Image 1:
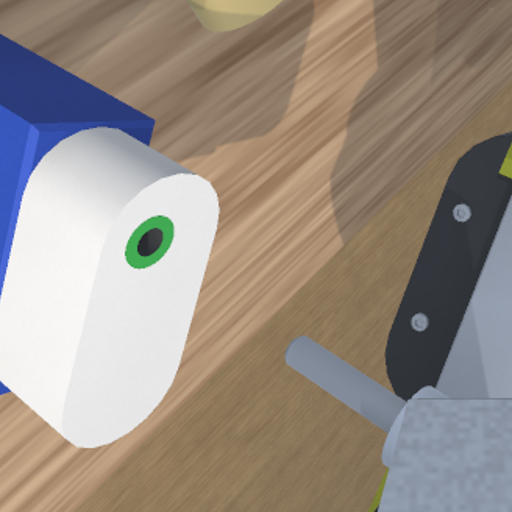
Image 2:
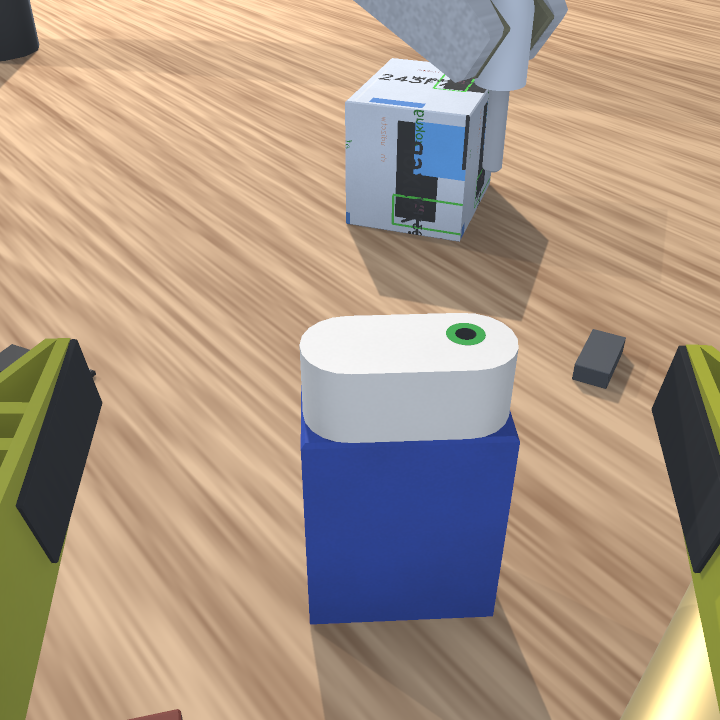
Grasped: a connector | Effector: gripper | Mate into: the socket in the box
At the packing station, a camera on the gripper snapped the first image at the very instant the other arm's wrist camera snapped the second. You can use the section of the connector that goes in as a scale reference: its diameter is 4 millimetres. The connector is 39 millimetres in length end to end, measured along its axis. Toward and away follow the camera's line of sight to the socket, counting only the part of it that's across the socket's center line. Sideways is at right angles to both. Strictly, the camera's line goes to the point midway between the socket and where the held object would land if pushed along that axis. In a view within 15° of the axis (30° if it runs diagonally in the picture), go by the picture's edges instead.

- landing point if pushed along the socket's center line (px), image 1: (111, 226)
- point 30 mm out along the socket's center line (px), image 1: (294, 337)
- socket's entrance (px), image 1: (150, 242)
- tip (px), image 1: (293, 347)
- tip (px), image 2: (491, 169)
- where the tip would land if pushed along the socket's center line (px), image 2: (477, 314)
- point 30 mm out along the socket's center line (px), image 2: (477, 211)
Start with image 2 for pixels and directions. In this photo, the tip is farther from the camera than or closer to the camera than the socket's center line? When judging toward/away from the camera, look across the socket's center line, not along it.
farther
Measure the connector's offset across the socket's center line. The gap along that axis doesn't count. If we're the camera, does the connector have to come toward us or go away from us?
toward us
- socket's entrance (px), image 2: (465, 333)
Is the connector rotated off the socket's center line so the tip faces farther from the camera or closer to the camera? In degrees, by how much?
farther, 1 degree
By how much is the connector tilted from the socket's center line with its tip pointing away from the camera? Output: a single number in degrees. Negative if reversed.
1
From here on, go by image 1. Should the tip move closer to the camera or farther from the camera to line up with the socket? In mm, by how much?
farther, 8.8 mm
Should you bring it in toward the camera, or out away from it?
Out away from it
